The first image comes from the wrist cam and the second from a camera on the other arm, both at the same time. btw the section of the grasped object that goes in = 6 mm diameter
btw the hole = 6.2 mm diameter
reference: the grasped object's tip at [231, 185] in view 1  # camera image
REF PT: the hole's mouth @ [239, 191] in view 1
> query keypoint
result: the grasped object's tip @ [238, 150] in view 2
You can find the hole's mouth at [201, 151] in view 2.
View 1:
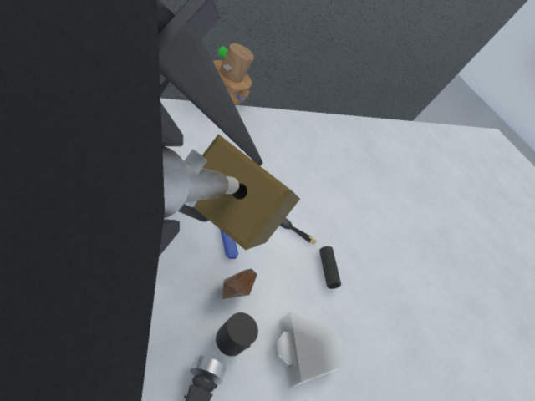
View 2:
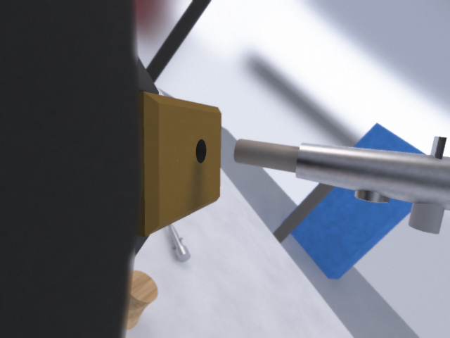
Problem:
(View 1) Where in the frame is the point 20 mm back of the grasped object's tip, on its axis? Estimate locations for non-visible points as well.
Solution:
[210, 184]
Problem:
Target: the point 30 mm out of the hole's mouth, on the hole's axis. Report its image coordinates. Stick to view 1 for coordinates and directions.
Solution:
[217, 183]
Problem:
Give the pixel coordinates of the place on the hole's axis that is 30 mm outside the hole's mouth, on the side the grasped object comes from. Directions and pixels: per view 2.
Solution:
[322, 156]
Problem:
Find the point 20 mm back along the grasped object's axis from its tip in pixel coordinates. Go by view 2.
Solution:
[323, 163]
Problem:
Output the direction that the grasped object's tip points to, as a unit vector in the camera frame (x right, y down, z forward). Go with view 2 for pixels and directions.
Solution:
[-0.92, -0.17, 0.35]
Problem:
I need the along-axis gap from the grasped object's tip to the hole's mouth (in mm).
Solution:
10.5 mm
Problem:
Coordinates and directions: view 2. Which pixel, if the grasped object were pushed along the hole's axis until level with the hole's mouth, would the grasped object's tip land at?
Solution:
[198, 149]
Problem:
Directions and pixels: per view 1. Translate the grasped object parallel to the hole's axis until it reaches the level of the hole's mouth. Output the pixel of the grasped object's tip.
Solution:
[237, 187]
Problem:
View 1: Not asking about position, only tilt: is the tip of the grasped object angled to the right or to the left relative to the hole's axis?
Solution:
Right
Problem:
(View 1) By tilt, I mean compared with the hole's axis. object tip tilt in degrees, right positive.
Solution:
4
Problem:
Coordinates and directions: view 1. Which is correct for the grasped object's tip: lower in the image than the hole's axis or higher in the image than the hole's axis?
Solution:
Higher
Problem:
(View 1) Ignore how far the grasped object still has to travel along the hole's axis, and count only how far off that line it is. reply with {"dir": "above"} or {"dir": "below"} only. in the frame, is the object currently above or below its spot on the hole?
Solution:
{"dir": "above"}
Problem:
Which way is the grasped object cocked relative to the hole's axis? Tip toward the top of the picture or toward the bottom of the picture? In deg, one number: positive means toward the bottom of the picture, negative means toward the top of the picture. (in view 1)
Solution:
-5
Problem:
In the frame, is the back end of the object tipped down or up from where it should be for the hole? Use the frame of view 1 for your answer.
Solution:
down
